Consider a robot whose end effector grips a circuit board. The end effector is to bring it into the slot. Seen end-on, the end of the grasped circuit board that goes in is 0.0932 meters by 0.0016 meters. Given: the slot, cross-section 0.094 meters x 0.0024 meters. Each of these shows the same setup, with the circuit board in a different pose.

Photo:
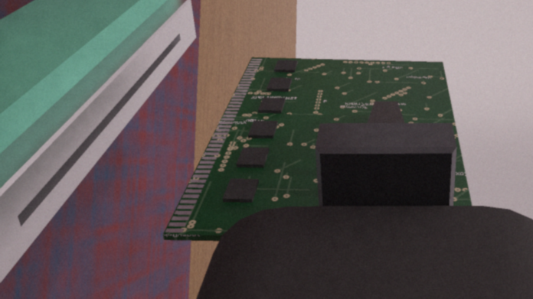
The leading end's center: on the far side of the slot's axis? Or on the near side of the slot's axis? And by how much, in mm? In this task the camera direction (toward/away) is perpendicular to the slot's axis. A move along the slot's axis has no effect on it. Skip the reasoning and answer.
18.3 mm to the far side
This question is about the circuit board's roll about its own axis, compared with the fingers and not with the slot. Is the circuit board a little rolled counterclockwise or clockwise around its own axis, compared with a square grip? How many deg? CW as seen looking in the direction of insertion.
0 degrees
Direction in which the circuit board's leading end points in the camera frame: [-1.00, -0.02, -0.02]
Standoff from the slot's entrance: 19.0 mm

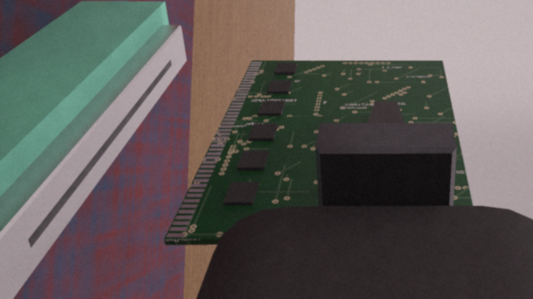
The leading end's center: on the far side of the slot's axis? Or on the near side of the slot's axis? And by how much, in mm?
0.0 mm
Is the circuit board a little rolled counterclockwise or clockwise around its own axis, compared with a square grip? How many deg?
0 degrees
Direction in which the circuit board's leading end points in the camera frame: [-1.00, 0.00, -0.01]
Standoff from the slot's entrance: 28.2 mm

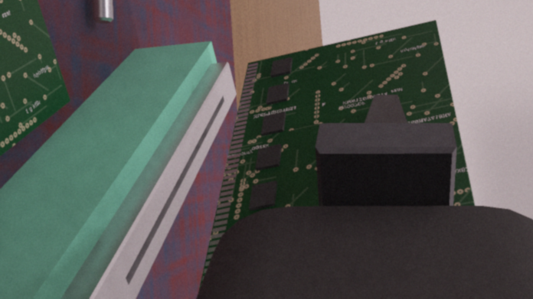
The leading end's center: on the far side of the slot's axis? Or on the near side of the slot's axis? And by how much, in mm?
9.8 mm to the near side
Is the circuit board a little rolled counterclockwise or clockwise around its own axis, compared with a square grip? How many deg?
13 degrees counterclockwise
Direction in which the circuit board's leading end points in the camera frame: [-0.97, 0.21, 0.10]
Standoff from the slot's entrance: 16.2 mm

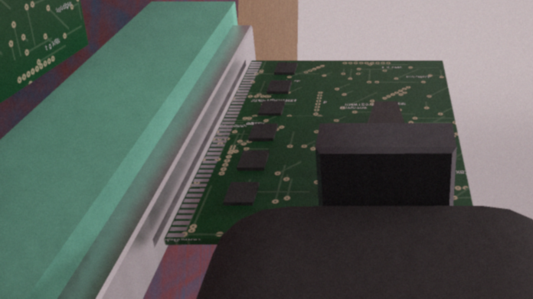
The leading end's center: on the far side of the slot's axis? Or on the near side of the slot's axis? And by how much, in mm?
0.1 mm to the near side
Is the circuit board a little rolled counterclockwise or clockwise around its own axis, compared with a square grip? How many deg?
0 degrees
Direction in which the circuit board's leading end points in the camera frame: [-1.00, 0.00, -0.01]
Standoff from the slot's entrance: 2.1 mm

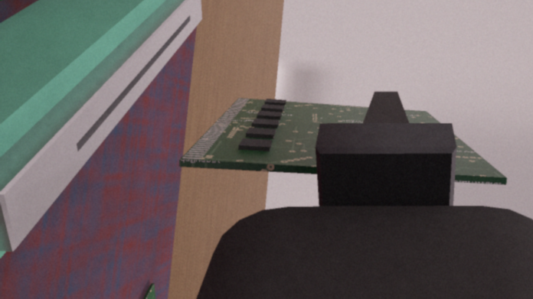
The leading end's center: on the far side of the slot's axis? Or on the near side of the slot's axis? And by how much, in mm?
27.0 mm to the near side
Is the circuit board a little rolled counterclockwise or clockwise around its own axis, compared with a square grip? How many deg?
20 degrees clockwise
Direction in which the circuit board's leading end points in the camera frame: [-0.99, -0.08, -0.14]
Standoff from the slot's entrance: 30.0 mm

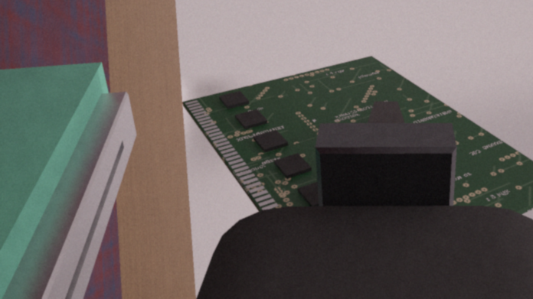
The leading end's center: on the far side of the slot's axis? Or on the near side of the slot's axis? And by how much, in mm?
18.3 mm to the far side
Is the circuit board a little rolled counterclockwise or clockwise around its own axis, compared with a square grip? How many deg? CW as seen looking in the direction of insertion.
0 degrees
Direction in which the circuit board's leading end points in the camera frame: [-0.84, 0.23, -0.50]
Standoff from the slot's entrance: 30.5 mm

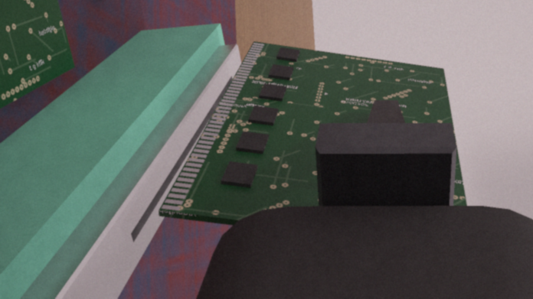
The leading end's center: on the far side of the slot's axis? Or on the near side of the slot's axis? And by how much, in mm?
8.1 mm to the near side
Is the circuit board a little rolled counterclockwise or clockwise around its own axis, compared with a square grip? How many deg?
0 degrees
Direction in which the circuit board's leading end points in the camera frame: [-0.99, -0.14, -0.06]
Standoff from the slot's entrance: 10.0 mm

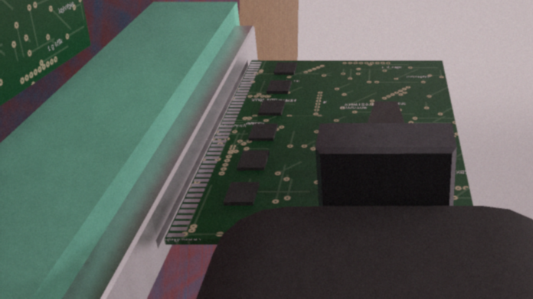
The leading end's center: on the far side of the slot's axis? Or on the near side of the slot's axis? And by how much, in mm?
0.0 mm
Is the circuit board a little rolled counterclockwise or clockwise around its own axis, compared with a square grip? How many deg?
0 degrees
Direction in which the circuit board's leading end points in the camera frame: [-1.00, 0.00, -0.01]
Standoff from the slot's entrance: 1.3 mm
